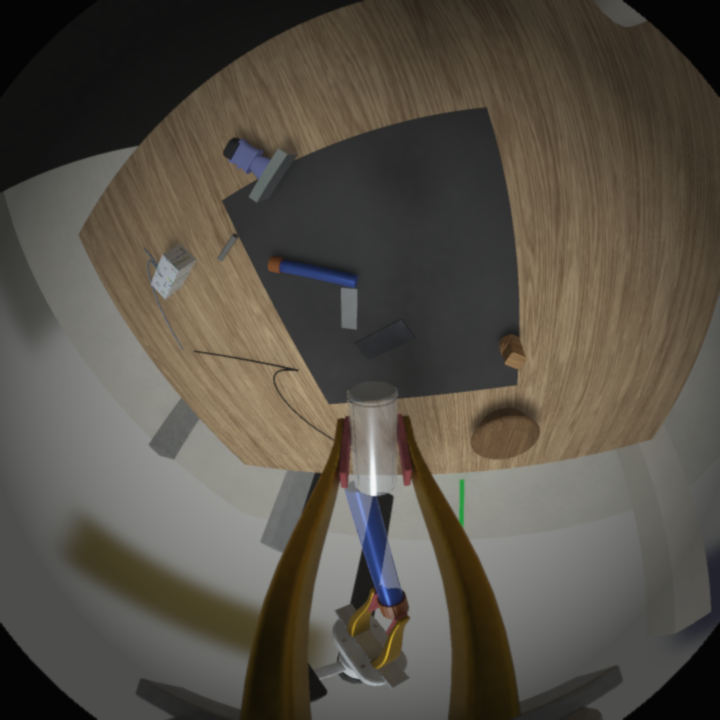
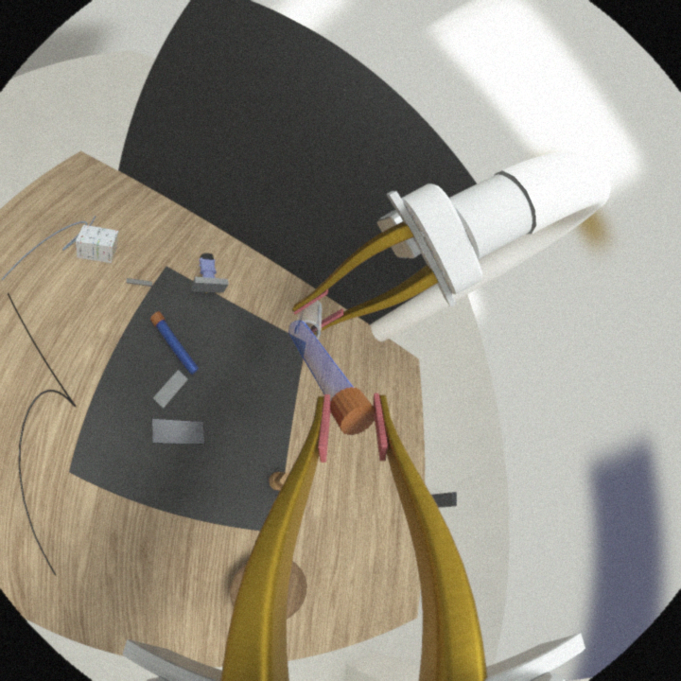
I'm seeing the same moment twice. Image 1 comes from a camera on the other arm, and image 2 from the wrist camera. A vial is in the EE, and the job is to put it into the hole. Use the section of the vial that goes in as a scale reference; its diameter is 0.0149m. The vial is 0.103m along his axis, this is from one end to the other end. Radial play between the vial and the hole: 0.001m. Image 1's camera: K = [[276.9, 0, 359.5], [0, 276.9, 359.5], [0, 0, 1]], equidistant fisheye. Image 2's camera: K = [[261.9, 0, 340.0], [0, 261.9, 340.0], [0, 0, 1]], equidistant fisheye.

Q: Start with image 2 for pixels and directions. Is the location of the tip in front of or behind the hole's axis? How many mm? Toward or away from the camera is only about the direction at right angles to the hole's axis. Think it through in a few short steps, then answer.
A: Image 2: tip at (297, 328), hole at (307, 332)
Image 1: tip at (358, 484), hole at (375, 481)
Let g be the gap along the axis, d the offset away from image 2's camera, and s the offset to the right in image 2
s ≈ -8.3 mm
In image 2 it looks -1.7 mm out along the axis: 0.48 g + 0.88 d + 0.04 s = -1.7
In image 1 it looks 1.1 mm out along the axis: 0.74 g - 0.5 d + 0.46 s = 1.1
Solving: g = 4.1 mm, d = -3.8 mm
Final answer: 3.8 mm in front

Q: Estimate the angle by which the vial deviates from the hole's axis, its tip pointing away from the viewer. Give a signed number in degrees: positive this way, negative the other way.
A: 6

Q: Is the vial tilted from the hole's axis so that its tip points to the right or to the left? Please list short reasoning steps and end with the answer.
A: Tip at (297, 328)
50 mm back along its center line: (319, 362)
If it were straight, that would be at (289, 367)
The difference has a component of 29.0 px to the right
At about 1.66 px/mm, that's 29.0 / 1.66 = 17.5 mm
Its rear end leans asin(17.5 / 50) = 20° that way, so its tip points to the left
Final answer: Left
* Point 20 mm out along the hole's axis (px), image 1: (376, 508)
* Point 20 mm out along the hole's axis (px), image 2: (305, 345)
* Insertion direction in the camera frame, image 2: [-0.04, -0.50, 0.86]
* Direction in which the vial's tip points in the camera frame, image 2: [-0.40, -0.45, 0.80]
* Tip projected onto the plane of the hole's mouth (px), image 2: (298, 326)
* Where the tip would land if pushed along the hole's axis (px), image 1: (357, 478)

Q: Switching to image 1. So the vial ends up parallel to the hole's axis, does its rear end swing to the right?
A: No

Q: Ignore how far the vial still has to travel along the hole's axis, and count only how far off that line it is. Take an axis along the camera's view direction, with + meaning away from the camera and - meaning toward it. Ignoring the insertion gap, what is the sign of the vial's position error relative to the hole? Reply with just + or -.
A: +

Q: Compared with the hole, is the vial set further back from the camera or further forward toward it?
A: Further back
